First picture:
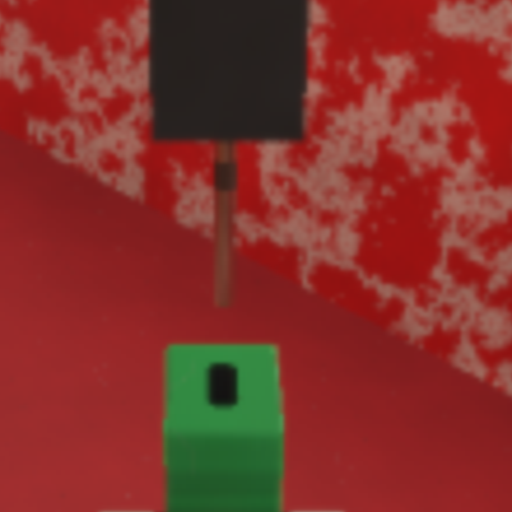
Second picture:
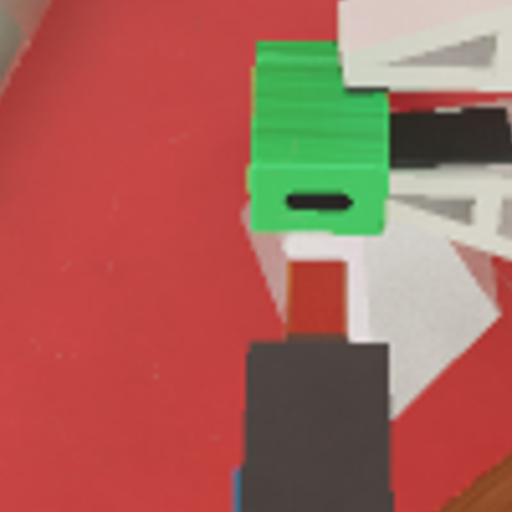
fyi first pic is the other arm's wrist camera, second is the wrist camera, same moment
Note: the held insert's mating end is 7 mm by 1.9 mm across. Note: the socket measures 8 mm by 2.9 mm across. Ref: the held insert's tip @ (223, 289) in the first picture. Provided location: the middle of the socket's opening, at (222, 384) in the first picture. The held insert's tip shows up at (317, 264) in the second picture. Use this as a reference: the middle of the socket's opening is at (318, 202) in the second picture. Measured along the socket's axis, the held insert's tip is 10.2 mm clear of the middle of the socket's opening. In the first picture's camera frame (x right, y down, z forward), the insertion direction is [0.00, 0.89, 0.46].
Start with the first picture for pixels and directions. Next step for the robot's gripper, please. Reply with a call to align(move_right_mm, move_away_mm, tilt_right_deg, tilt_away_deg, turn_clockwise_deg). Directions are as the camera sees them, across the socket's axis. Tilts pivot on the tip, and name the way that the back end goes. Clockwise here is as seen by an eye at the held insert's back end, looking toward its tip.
align(0.0, 0.0, 0, 0, 0)
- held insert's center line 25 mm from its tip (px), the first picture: (226, 27)
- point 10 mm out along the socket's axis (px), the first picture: (223, 291)
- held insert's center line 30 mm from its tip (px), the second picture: (315, 472)
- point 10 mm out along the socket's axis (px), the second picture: (317, 262)
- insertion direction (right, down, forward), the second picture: [0.03, -0.77, 0.64]
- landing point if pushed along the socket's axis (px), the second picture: (318, 202)
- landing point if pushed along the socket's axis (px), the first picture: (222, 384)
